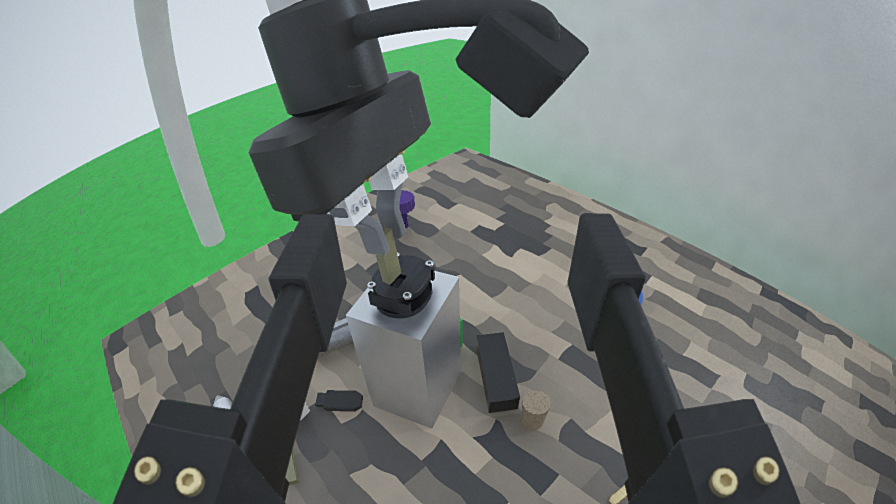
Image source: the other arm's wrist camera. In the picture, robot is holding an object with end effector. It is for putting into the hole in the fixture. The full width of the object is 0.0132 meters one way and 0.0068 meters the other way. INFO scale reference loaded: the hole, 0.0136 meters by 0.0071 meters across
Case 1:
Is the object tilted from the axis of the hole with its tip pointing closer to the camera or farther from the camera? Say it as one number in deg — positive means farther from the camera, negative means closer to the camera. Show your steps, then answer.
Tip at (392, 276)
20 mm back along its center line: (386, 255)
If it were straight, that would be at (388, 253)
The difference has a component of 1.3 px closer to the camera
At about 0.95 px/mm, that's 1.3 / 0.95 = 1.4 mm
Its upper end leans asin(1.4 / 20) = 4° that way, so its tip points farther from the camera
Answer: 4
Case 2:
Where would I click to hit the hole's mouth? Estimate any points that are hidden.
(397, 280)
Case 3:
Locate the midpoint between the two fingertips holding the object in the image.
(387, 244)
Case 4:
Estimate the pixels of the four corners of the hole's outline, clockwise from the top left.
(398, 273), (406, 275), (397, 287), (388, 285)
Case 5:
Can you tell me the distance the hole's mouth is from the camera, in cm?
29.6 cm
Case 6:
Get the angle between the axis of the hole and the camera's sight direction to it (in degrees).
49°
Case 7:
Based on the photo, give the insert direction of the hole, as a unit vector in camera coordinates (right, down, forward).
[0.03, 0.78, 0.63]
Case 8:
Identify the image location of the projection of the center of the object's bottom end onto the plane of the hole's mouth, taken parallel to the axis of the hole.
(393, 284)
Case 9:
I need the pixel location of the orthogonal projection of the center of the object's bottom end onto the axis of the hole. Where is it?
(396, 272)
